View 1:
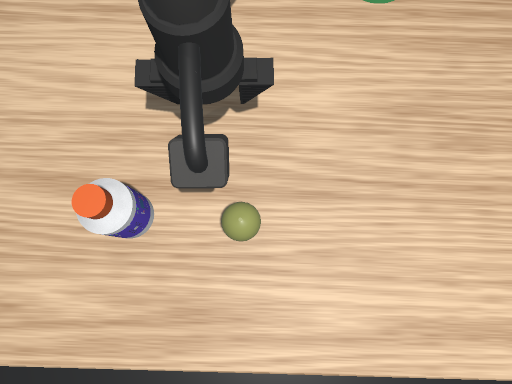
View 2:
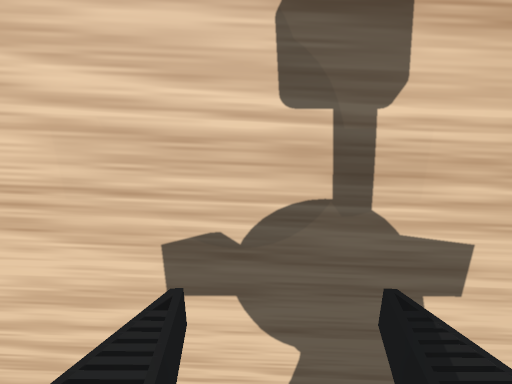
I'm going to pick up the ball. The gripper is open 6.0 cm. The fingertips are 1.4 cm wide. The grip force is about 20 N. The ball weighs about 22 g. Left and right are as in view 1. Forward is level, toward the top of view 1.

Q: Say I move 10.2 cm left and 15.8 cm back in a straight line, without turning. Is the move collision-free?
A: No
